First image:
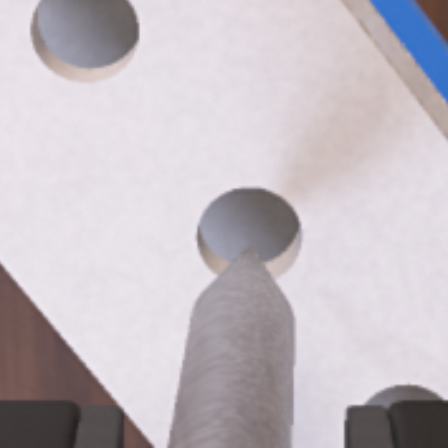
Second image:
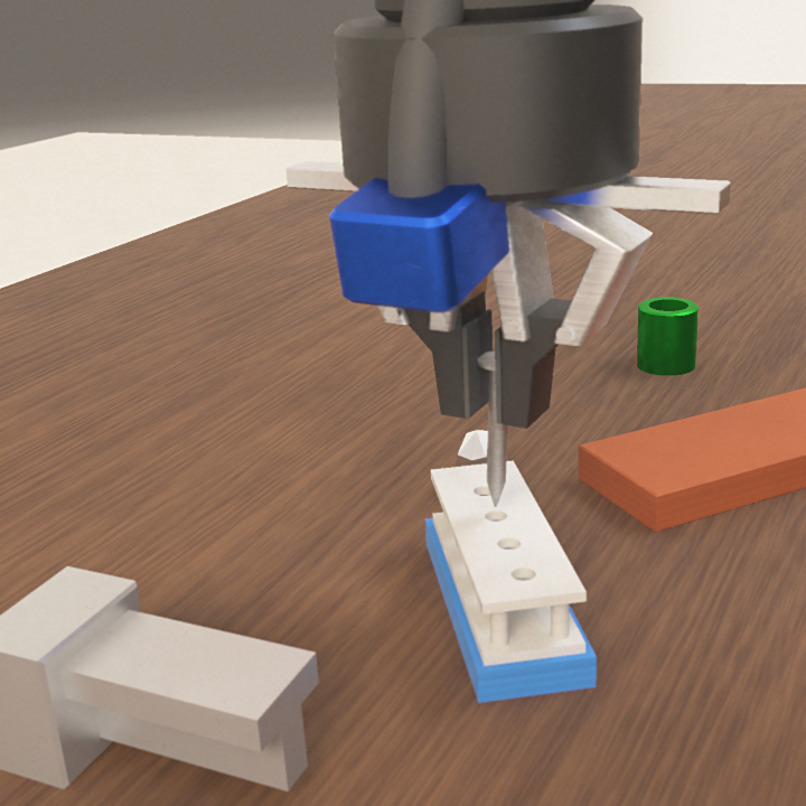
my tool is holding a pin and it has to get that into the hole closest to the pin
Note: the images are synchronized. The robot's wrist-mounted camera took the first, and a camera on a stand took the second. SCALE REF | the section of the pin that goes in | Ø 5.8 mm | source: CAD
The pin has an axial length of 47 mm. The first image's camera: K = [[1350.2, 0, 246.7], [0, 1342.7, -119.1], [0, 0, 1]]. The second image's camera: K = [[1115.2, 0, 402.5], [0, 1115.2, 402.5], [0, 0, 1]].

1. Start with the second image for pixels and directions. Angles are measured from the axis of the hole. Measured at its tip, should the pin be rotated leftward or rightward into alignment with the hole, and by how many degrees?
Rightward, 3°

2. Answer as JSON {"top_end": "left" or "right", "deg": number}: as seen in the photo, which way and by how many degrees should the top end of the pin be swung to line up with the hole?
{"top_end": "left", "deg": 3}
